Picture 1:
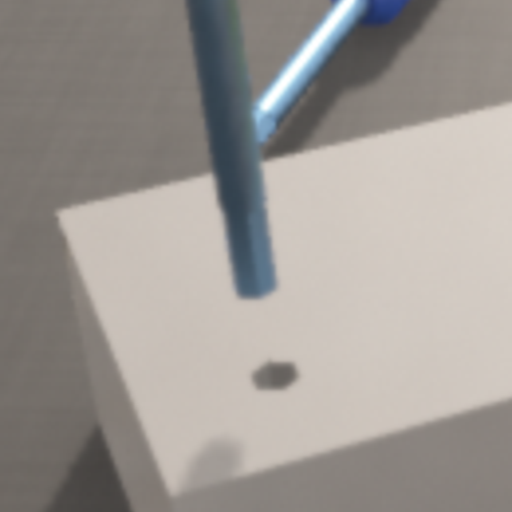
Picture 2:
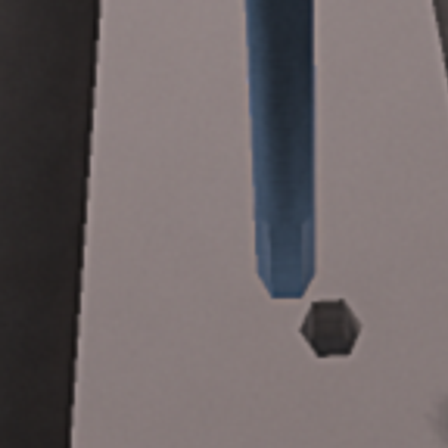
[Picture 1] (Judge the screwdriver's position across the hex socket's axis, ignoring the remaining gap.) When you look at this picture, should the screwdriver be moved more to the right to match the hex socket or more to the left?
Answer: right
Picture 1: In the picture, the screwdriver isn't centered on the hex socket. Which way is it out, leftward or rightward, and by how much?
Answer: Leftward, 1 mm
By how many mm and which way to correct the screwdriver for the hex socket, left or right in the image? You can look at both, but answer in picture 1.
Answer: 1 mm right
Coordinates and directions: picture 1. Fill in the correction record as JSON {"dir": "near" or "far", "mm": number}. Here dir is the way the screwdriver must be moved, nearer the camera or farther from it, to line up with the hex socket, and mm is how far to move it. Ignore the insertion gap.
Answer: {"dir": "near", "mm": 3}
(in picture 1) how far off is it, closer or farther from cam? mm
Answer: farther, 3 mm
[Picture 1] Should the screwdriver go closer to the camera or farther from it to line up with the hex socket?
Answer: Closer
